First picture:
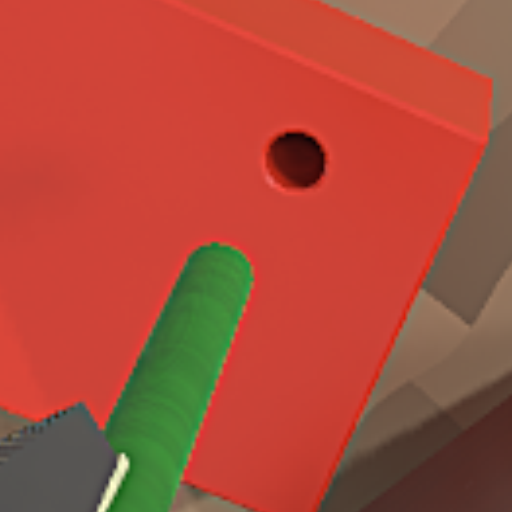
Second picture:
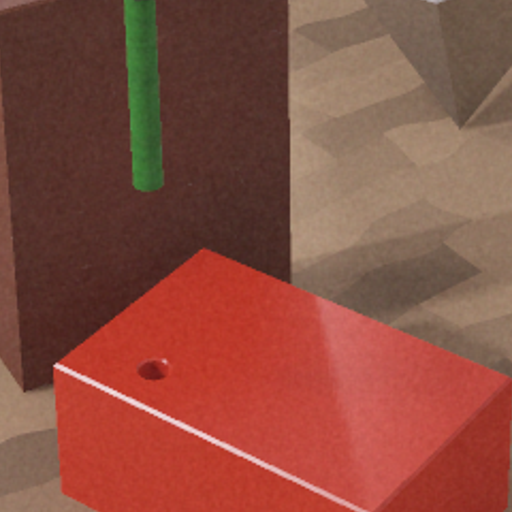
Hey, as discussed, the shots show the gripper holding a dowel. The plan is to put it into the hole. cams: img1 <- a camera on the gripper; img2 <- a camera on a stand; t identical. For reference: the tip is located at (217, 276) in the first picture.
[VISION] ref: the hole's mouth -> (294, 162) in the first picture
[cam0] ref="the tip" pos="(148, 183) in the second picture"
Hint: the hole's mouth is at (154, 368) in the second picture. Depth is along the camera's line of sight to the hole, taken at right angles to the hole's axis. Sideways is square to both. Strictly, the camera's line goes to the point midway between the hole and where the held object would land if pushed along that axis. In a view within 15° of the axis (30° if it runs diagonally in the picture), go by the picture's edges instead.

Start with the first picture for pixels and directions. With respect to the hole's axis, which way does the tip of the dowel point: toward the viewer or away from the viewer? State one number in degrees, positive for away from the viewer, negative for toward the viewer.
-1
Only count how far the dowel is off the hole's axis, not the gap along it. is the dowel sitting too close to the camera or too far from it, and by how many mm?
too close to the camera, 0.9 mm
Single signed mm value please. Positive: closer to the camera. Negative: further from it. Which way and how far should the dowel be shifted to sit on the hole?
-0.9
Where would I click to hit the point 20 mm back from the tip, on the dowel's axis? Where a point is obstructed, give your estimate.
(171, 385)
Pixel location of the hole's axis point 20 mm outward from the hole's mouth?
(266, 220)
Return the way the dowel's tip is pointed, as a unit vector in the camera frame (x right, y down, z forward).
[-0.01, -0.36, 0.93]
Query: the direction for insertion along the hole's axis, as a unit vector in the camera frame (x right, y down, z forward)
[0.00, -0.32, 0.95]
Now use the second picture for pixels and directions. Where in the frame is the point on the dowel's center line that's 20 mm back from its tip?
(143, 79)
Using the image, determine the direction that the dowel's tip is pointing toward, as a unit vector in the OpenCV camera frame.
[0.04, 0.91, 0.42]
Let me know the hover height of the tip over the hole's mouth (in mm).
40.0
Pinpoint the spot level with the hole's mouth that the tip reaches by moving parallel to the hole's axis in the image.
(156, 374)
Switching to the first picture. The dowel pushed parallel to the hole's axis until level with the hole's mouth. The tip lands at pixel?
(286, 147)
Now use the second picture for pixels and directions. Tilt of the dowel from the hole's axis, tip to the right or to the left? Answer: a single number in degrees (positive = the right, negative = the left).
0
